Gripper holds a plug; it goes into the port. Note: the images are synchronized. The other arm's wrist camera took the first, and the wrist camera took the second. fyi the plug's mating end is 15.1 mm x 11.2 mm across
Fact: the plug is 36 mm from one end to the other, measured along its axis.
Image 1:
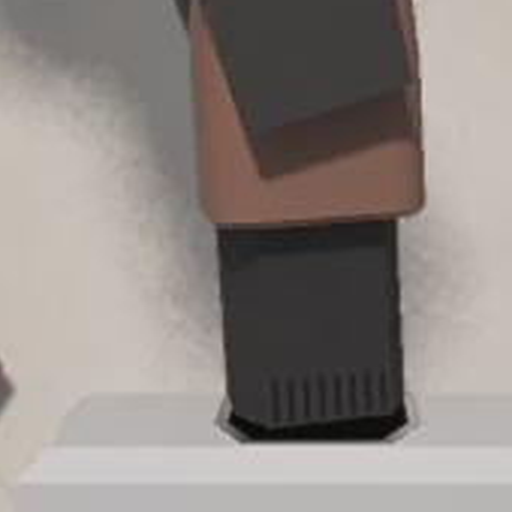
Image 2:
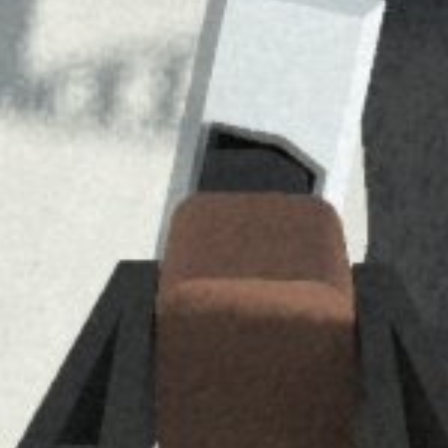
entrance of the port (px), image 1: [318, 419]
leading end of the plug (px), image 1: [318, 404]
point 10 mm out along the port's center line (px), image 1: [318, 307]
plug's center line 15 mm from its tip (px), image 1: [309, 235]
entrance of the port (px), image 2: [255, 210]
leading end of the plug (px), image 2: [256, 214]
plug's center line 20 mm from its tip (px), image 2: [255, 294]
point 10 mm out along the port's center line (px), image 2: [255, 241]
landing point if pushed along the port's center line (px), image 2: [256, 210]
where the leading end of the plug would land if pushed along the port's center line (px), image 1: [318, 419]
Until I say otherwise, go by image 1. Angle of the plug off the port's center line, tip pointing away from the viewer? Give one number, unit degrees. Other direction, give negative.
0
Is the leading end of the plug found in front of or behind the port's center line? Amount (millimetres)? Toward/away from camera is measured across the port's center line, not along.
0.0 mm
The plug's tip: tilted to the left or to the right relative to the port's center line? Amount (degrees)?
right, 3°
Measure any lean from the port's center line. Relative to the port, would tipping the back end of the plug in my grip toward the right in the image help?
Yes
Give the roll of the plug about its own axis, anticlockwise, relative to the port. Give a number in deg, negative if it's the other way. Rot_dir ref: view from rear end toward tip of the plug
11
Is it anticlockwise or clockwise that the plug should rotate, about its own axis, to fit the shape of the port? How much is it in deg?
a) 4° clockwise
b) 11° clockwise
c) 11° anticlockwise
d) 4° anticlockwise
b
